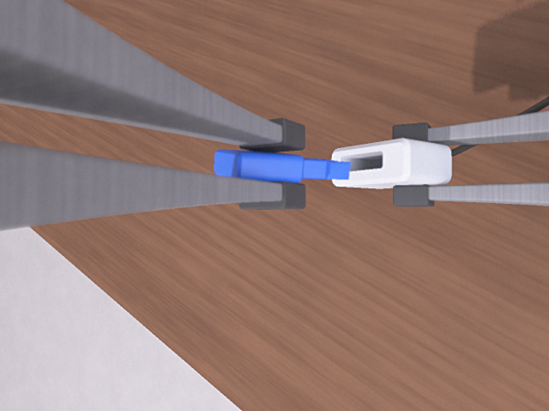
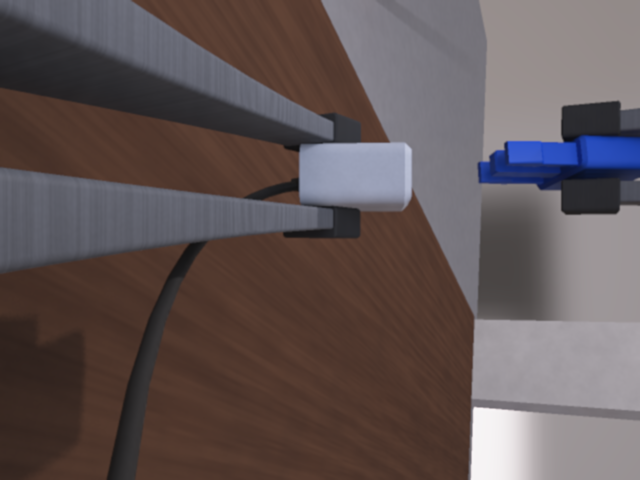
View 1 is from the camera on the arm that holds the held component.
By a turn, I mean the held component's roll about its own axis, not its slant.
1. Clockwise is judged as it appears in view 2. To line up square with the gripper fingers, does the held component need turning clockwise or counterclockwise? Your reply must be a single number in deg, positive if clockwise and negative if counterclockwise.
+9.8

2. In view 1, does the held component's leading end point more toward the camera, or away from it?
away

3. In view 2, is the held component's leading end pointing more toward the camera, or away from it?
toward
